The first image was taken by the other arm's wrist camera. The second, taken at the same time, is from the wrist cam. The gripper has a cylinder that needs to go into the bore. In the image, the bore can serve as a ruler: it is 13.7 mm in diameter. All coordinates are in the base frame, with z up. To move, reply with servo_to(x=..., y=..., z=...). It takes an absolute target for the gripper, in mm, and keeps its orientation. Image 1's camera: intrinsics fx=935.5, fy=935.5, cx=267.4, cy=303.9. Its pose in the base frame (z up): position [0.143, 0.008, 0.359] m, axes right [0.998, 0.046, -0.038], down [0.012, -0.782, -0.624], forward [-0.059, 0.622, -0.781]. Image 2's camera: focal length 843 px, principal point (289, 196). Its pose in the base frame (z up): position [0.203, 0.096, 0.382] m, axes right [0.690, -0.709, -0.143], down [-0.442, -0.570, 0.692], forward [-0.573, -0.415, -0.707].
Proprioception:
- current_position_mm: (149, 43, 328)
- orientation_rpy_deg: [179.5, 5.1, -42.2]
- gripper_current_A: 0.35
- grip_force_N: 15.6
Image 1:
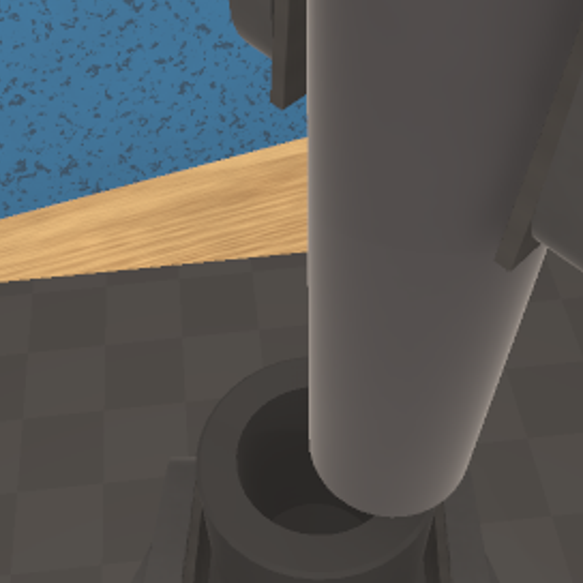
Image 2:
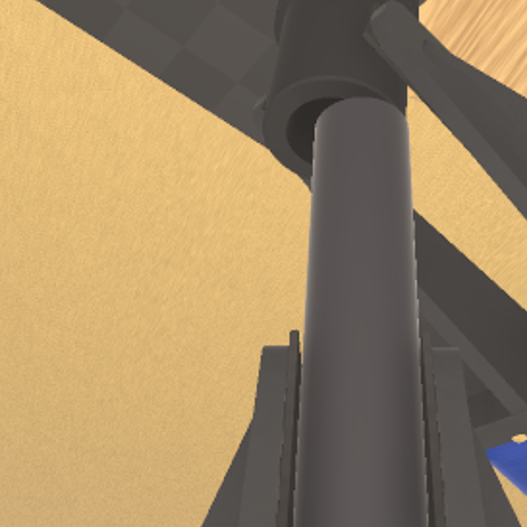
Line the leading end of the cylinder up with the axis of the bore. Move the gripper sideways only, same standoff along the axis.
servo_to(x=143, y=43, z=328)

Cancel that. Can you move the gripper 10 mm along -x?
servo_to(x=139, y=43, z=328)
